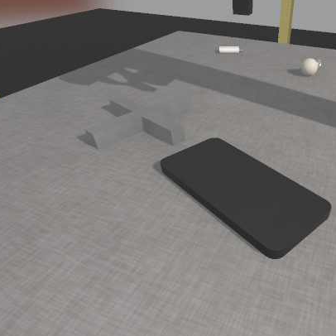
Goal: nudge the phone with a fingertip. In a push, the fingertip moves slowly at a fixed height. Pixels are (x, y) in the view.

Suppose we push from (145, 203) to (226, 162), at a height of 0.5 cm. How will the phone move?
It slides, and turns clockwise by about 35° (seen from above).
